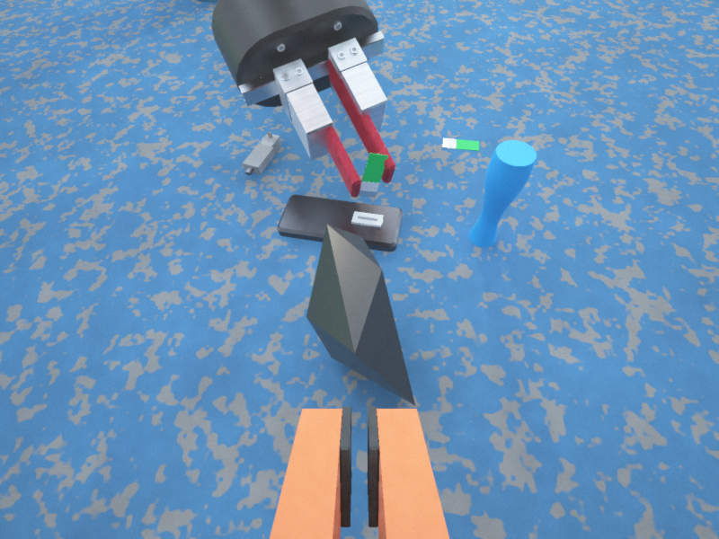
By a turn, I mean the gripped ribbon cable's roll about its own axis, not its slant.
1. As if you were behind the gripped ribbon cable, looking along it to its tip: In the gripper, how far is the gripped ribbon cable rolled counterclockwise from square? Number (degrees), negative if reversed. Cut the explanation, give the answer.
-12.2
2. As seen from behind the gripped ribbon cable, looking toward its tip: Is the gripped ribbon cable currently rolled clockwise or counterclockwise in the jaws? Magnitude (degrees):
clockwise, 12.2°
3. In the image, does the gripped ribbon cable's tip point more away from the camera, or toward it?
away
